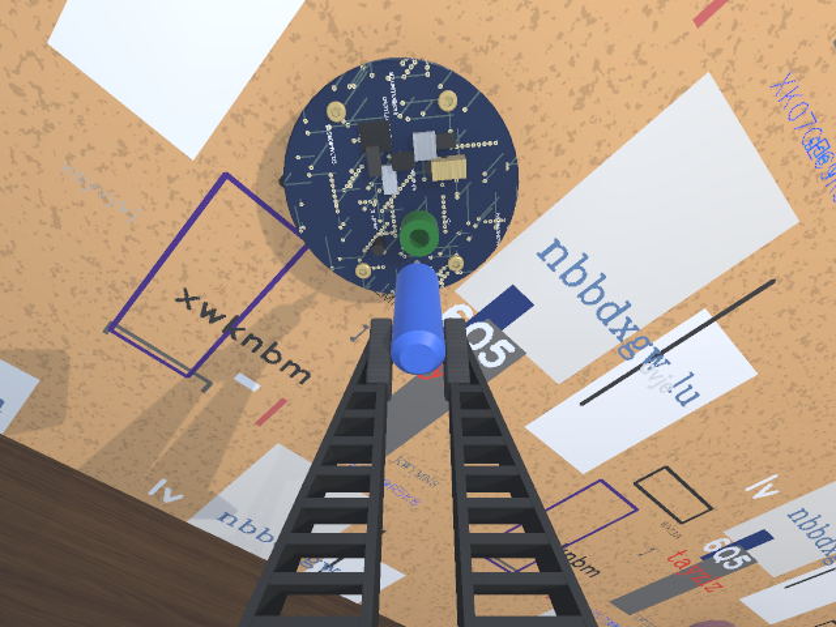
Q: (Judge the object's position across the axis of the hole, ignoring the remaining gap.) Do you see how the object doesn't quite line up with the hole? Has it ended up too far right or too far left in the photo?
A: It's ended up too far left.
